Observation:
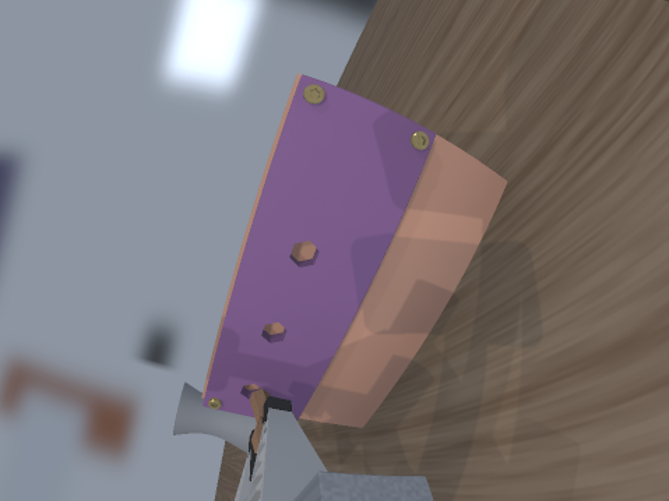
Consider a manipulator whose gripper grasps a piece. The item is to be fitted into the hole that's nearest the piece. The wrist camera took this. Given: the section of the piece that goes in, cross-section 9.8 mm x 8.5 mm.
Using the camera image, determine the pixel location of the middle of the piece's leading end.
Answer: [259, 397]

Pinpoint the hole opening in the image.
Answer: [251, 391]

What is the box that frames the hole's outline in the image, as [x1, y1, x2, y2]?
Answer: [240, 384, 262, 398]

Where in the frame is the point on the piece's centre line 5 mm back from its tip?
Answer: [262, 403]

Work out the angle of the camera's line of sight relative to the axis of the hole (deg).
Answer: 46°

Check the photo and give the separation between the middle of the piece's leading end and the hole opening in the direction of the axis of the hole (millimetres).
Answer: 3 mm

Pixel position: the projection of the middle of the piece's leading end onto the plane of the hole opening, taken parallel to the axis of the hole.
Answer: [259, 391]

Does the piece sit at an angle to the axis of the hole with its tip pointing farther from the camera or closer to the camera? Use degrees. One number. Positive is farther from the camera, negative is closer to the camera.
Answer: 7

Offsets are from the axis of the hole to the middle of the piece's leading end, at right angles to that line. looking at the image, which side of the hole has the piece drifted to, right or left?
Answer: right

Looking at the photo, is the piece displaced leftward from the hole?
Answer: No

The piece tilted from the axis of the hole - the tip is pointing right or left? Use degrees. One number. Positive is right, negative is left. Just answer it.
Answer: -14

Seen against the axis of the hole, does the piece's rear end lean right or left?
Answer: Right

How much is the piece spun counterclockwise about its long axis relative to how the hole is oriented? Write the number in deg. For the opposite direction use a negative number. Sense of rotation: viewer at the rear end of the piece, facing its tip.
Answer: 0
